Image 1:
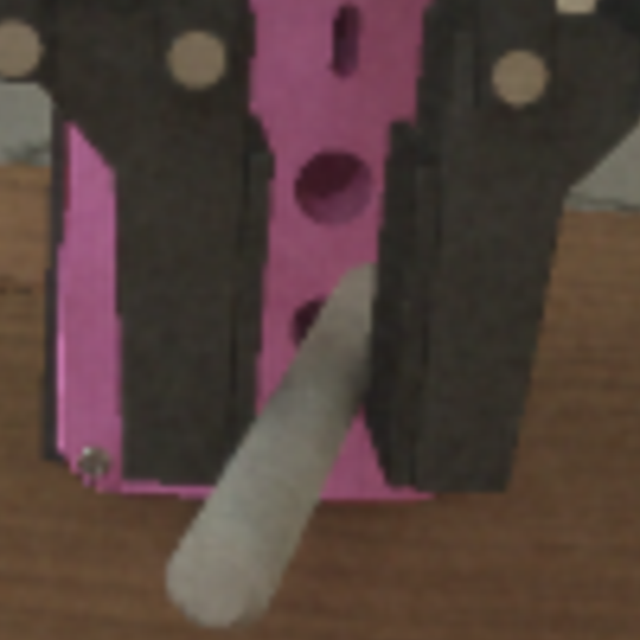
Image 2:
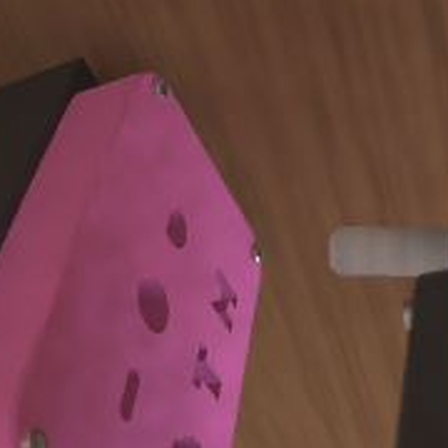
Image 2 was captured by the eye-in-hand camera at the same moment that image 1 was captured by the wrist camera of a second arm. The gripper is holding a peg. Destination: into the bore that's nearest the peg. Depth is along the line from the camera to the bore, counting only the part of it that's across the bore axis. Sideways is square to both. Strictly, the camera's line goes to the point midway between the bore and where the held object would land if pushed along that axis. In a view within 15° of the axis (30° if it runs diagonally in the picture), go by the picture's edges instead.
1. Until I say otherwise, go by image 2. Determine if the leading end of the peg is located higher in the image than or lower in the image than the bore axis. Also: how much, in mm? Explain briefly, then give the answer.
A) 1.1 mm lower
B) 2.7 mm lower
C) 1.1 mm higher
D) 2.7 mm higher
Tip at [330, 251], bore at [153, 303]
Gap along the axis ≈ 33.9 mm
Pushed straight in, it lands at [155, 287]
Its miss has a component of 15.2 px toward the top of the picture
Scale that way ≈ 5.59 px/mm
Offset = 15.2 / 5.59 = 2.7 mm
=> D

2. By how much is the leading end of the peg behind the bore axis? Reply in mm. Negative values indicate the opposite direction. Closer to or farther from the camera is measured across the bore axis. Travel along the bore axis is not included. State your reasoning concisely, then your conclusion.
Image 2: tip at [330, 251], bore at [153, 303]
Image 1: tip at [373, 293], bore at [334, 188]
Let g be the gap along the axis, d the offset away from image 2's camera, and s the offset downward in image 2
s ≈ -2.7 mm
In image 2 it looks 30.4 mm out along the axis: 0.87 g + 0.49 d = 30.4
In image 1 it looks -0.9 mm across the axis (right is positive): -0.95 d - 0.32 s = -0.9
Solving: g = 33.9 mm, d = 1.9 mm
=> 1.9

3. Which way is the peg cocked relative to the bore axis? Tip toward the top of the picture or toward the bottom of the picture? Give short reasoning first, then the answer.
Tip at [330, 251]
10 mm back along its center line: [390, 251]
If it were straight, that would be at [387, 239]
The difference has a component of 12.1 px toward the bottom of the picture
At about 6.05 px/mm, that's 12.1 / 6.05 = 2.0 mm
Its tail end leans asin(2.0 / 10) = 12° that way, so its tip points toward the top of the picture
=> Up

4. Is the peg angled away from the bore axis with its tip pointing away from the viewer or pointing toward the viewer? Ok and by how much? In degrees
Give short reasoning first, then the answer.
If it were straight, the peg would be seen about 72° from end-on
It's seen about 86° from end-on
Its tail end leans 86 - 72 = 14° away from the viewer, so its tip points toward the viewer
=> Toward, 14°

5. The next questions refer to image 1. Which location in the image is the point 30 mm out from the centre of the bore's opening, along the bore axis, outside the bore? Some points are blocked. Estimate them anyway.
[364, 256]

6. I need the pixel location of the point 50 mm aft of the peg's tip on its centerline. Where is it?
[273, 482]

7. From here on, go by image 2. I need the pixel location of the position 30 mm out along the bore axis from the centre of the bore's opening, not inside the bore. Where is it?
[308, 272]

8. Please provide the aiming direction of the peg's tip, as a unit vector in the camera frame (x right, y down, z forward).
[-1.00, 0.00, -0.01]

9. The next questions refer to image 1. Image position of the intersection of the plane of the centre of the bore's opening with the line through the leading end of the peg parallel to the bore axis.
[337, 211]
